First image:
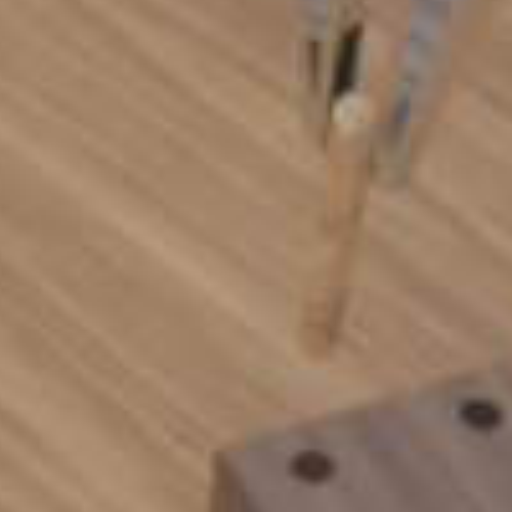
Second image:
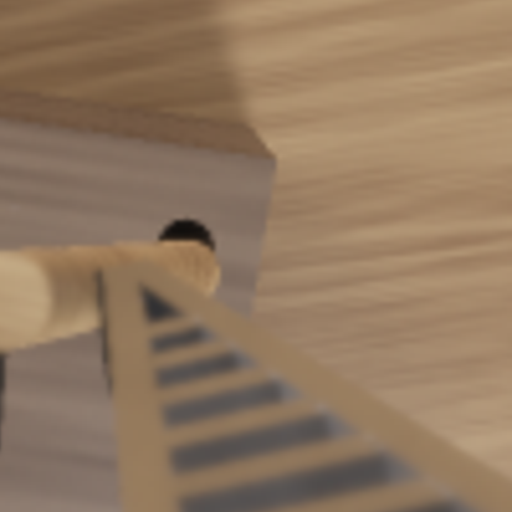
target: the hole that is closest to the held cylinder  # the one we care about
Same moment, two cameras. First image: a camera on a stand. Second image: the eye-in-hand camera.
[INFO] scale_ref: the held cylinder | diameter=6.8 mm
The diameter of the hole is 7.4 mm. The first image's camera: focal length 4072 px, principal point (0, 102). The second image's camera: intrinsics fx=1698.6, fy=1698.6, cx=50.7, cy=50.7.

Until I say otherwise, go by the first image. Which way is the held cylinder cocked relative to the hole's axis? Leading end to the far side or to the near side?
Far side
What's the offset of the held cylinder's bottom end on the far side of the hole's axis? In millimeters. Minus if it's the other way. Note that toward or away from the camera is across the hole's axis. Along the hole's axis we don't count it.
-4.0
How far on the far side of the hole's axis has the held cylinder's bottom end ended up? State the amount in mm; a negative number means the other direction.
-4.0
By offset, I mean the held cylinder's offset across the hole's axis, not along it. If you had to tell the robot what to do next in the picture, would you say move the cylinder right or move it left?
I'd say move it right.
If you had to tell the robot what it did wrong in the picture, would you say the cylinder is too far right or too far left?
I'd say it's too far left.
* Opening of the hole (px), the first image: (312, 466)
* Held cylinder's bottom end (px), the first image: (316, 341)
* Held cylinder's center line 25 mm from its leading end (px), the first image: (329, 265)
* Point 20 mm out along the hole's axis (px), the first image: (322, 380)
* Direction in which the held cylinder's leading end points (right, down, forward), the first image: [-0.02, 0.52, 0.86]
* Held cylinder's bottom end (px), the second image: (188, 271)
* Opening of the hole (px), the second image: (185, 247)
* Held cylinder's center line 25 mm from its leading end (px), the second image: (140, 279)
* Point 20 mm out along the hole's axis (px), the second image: (196, 282)
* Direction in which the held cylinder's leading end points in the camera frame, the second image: [0.26, 0.10, 0.96]
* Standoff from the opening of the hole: 32.4 mm
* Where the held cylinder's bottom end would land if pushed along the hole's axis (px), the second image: (171, 216)
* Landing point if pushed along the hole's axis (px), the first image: (299, 482)
